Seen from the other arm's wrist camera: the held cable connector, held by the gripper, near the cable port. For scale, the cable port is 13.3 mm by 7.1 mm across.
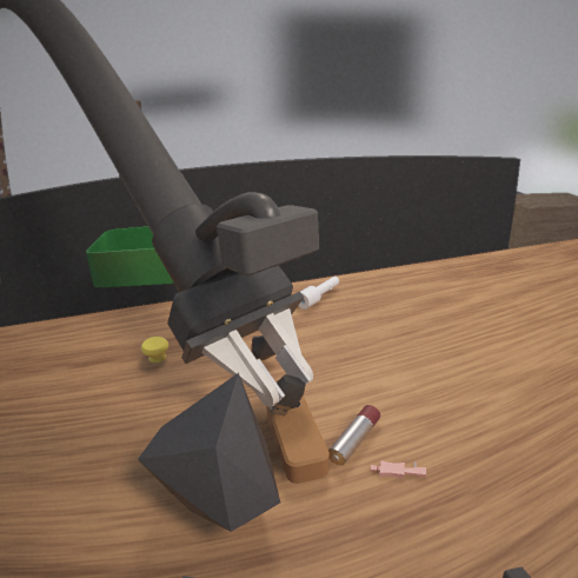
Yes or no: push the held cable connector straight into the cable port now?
No. Tilt the held cable connector's top 28° left and 7° towards the camera, pivoting on its lower end. Shift the held cable connector 9.4 mm right and 9.6 mm away from the camera. Then guide it straight in.
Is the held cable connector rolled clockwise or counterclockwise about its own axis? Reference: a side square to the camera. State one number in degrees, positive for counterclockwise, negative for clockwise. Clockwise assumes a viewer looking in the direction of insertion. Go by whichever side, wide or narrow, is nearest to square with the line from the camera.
29
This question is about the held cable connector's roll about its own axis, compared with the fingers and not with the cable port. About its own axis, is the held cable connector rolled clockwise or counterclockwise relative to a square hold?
clockwise
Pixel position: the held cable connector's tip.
(277, 411)
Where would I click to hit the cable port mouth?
(290, 404)
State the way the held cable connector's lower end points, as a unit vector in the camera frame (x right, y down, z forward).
[-0.45, 0.87, 0.21]
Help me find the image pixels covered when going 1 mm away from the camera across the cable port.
1.0
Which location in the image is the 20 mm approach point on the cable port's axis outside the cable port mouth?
(289, 382)
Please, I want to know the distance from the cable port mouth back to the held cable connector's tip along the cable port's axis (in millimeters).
3.1
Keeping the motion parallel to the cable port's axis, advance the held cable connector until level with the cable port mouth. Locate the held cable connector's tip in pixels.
(277, 415)
